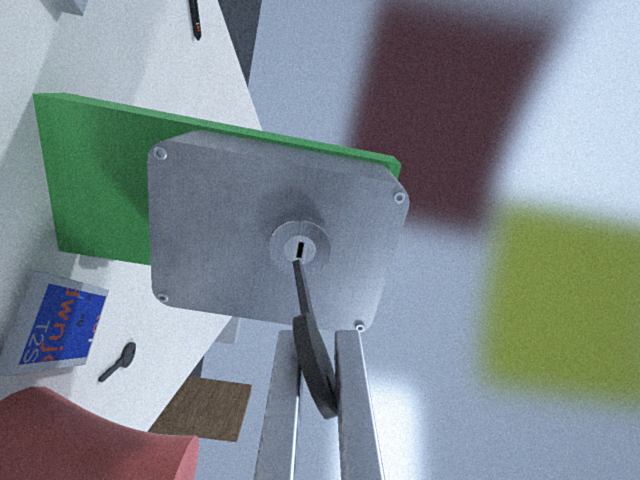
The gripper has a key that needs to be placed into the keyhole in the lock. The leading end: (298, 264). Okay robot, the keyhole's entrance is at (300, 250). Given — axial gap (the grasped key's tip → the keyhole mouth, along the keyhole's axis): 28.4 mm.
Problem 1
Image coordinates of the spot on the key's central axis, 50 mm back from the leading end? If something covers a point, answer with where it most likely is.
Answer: (323, 391)

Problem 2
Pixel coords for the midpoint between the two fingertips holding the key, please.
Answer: (319, 342)

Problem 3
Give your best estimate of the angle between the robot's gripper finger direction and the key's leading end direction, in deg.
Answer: 9.2 deg

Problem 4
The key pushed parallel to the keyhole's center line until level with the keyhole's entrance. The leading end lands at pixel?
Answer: (302, 230)

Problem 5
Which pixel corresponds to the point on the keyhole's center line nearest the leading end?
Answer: (295, 286)

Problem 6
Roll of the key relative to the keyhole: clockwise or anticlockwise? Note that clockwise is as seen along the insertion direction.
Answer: anticlockwise

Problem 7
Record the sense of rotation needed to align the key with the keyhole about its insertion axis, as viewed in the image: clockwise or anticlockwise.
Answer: clockwise

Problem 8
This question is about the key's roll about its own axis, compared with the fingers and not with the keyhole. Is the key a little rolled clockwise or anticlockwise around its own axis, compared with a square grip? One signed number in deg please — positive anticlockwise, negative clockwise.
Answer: +19.3

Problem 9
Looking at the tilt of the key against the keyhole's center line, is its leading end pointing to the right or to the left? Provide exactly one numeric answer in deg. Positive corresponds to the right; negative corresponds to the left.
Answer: -9.1

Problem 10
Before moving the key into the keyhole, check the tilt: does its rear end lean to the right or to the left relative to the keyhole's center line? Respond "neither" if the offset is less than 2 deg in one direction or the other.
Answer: right

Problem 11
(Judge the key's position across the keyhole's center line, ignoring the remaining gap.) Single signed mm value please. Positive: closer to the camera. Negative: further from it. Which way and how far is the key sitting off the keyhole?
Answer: 8.8

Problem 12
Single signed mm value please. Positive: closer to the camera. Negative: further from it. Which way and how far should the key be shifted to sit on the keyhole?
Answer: -8.8
